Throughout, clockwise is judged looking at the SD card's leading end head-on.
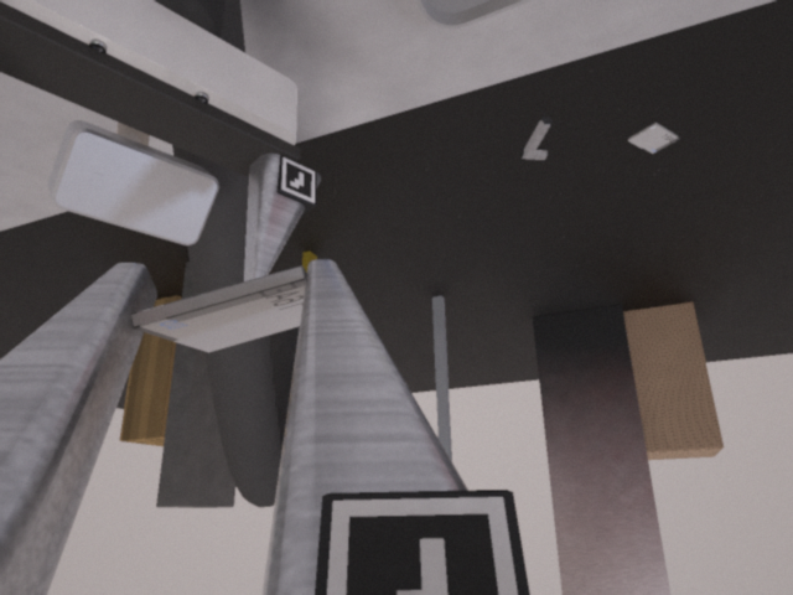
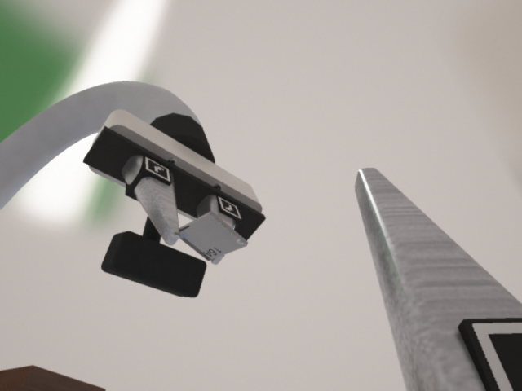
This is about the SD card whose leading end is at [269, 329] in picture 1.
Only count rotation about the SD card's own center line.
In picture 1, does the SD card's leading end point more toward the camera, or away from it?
Away

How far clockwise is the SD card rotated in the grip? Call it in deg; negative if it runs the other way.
15.5
